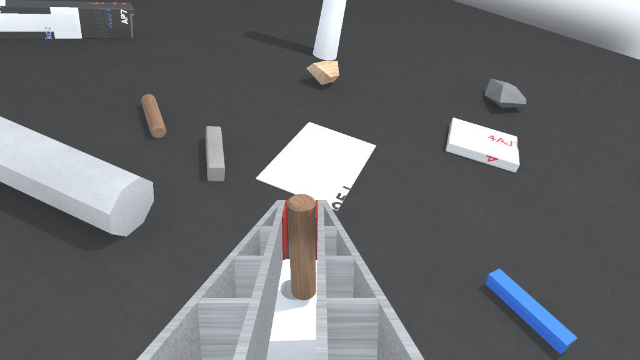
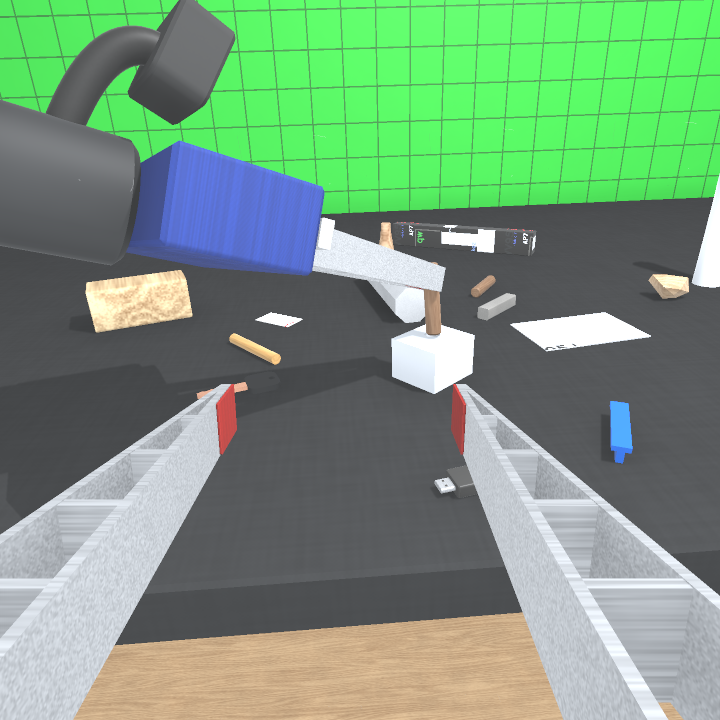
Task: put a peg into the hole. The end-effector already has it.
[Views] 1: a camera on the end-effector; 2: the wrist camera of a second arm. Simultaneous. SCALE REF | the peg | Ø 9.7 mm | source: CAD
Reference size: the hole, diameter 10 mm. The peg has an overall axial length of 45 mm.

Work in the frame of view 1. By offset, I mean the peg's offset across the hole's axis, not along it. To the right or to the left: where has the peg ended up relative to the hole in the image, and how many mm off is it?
To the right, 4.5 mm
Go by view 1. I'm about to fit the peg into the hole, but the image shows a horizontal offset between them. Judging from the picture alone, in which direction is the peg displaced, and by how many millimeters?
Right, 4.5 mm.
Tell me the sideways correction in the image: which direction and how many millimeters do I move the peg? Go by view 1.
Left, 4.5 mm
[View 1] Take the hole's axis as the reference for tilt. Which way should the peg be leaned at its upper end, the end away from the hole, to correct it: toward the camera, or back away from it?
Toward the camera
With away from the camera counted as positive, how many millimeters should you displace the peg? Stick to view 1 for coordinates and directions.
2.0 mm
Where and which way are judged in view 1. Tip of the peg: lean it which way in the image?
Left
